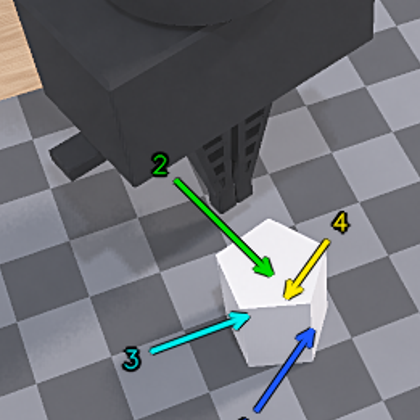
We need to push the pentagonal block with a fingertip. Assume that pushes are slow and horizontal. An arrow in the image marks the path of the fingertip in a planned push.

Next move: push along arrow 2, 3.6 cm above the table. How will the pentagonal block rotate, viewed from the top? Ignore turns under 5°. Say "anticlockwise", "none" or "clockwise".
none
